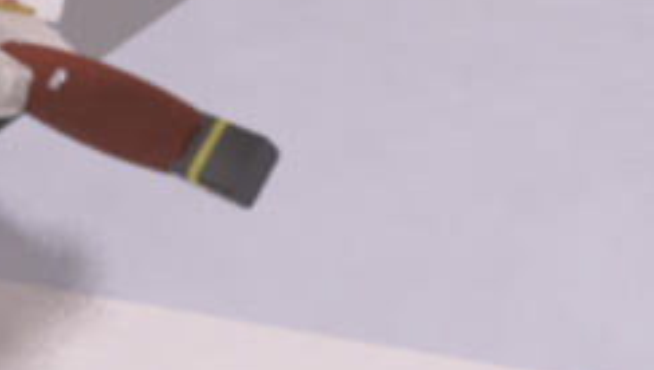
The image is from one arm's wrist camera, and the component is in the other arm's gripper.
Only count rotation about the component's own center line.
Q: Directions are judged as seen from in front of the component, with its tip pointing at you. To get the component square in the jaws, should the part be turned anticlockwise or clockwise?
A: Anticlockwise
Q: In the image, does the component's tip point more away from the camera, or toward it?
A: Toward
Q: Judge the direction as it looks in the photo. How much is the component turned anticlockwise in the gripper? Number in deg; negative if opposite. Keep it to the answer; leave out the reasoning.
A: -24
